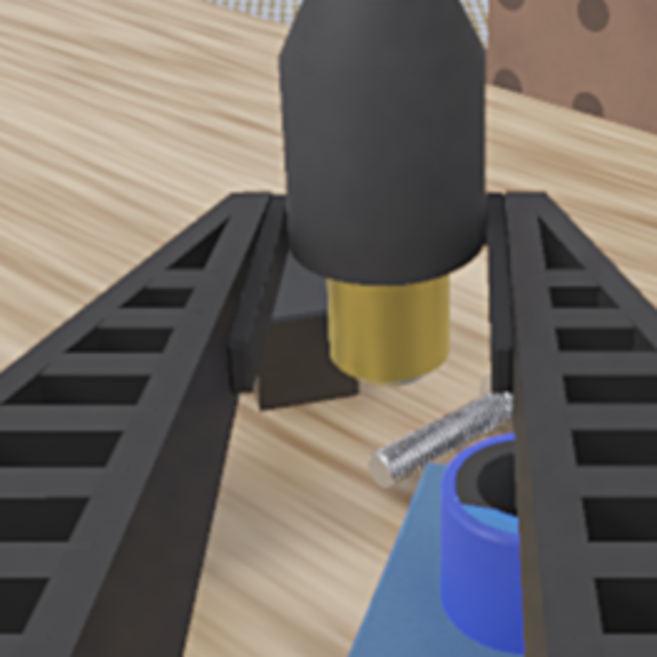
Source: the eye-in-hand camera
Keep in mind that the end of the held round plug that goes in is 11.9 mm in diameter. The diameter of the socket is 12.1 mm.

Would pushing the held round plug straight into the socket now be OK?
Not yet. Shift the held round plug 14.8 mm to the right and 7.7 mm away from the viewer. Then guide it straight in.
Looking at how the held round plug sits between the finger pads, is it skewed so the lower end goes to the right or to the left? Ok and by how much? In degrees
0°
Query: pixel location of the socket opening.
(530, 484)
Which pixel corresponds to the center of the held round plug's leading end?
(391, 363)
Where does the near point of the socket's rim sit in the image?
(532, 520)
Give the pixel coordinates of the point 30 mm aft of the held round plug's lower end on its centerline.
(383, 80)
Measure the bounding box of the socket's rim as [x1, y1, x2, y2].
[476, 451, 585, 519]
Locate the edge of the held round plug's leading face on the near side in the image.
(388, 387)
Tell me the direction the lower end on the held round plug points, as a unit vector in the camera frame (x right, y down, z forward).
[0.00, 0.92, 0.40]
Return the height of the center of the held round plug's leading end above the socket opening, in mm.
20.3 mm
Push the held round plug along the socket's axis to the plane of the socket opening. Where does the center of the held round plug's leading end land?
(392, 527)
